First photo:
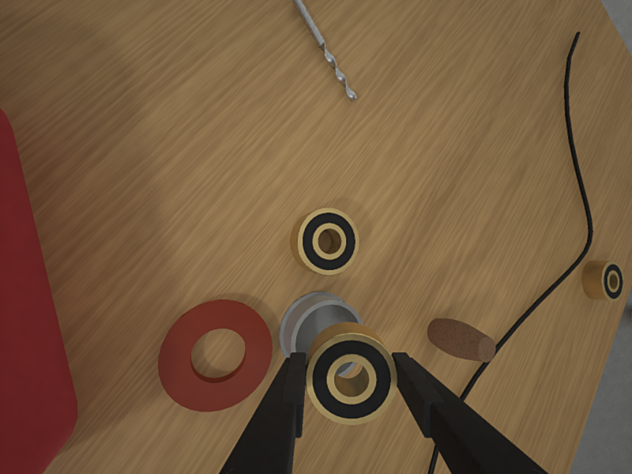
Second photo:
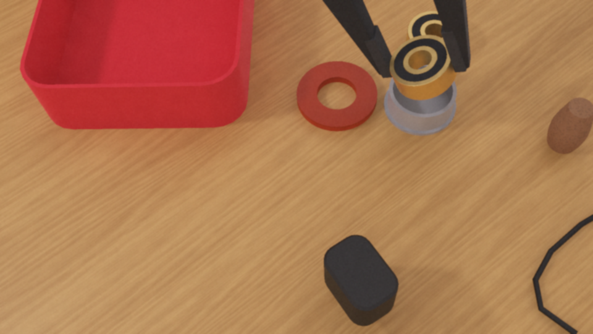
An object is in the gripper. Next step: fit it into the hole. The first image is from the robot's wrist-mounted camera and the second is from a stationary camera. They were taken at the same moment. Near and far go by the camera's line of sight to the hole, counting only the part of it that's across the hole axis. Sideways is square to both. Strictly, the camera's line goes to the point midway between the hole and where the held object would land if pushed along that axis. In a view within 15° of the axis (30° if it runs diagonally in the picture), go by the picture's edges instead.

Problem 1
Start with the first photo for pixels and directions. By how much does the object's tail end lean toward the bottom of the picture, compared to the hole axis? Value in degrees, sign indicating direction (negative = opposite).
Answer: 15
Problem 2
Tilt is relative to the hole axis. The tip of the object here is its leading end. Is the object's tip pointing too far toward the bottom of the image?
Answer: No
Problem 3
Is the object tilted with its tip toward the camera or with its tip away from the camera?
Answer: It's tilted 14° with its tip away from the camera.
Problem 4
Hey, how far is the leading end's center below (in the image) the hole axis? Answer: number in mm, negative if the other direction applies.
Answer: 2.7
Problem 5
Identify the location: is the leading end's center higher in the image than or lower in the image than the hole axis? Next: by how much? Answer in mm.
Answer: 2.7 mm lower
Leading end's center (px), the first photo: (347, 362)
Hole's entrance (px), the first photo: (329, 340)
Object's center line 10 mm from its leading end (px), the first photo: (350, 374)
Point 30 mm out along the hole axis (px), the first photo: (360, 364)
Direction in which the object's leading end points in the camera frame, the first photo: [0.00, 0.00, 1.00]
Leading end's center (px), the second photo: (425, 74)
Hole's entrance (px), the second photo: (422, 89)
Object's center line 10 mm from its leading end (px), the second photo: (421, 63)
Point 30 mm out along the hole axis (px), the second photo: (429, 57)
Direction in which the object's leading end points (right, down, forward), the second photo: [0.40, 0.49, 0.78]
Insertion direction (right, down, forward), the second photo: [0.05, 0.50, 0.87]
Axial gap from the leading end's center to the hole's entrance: 19.0 mm
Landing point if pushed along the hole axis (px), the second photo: (422, 94)
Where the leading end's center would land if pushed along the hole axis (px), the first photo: (329, 347)
